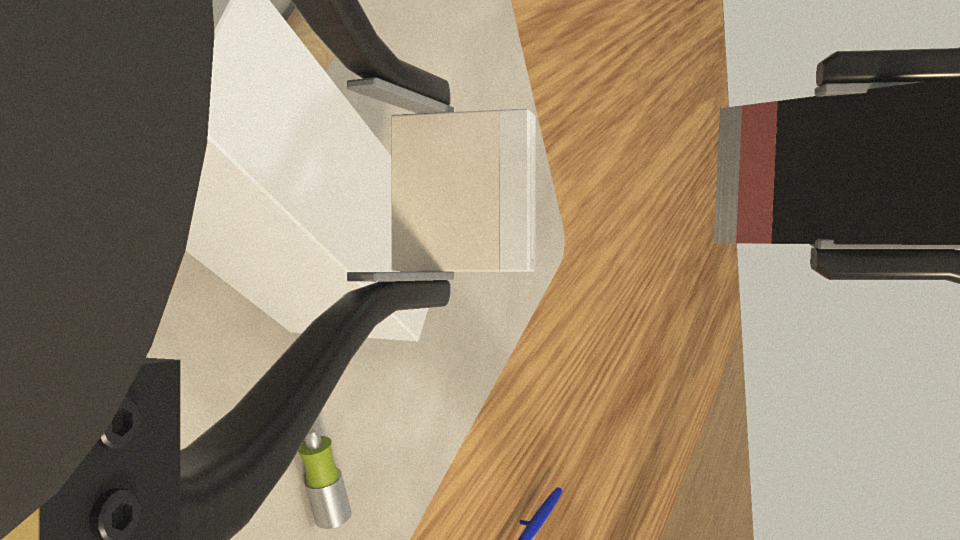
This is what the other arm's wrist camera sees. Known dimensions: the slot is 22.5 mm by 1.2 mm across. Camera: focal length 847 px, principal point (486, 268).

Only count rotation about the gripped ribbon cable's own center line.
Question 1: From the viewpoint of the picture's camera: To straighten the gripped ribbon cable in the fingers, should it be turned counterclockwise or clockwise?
counterclockwise
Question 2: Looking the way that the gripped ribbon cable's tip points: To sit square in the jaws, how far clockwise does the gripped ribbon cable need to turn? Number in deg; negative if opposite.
-7
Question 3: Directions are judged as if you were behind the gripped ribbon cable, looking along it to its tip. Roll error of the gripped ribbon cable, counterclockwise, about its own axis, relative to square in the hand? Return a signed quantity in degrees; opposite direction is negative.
-7
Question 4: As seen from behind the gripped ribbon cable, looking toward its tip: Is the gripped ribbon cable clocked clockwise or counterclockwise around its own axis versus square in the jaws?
clockwise
